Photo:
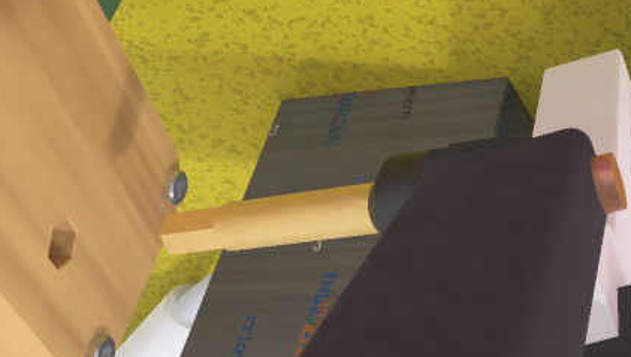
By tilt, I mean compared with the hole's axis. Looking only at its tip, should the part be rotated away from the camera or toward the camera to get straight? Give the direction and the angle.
Toward the camera, 16.8°
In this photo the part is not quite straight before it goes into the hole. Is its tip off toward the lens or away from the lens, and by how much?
Away from the lens, 16.8°
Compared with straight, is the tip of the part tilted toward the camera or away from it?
The tip is tilted 16.8° away from the camera.
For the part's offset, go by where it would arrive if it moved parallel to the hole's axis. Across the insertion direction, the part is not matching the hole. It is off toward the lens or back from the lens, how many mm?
Back from the lens, 4.2 mm.
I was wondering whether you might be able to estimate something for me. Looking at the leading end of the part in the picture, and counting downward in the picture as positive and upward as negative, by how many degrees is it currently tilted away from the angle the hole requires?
+9.8°
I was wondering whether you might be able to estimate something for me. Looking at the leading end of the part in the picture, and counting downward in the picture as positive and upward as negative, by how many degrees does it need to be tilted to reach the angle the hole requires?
-9.8°
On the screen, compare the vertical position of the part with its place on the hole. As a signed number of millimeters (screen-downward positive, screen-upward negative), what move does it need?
+2.9 mm
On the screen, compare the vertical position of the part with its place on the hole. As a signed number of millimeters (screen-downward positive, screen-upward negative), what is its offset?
-2.9 mm
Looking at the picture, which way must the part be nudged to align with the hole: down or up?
Down
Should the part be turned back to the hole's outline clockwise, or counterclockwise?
counterclockwise
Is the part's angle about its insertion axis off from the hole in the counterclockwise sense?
No.
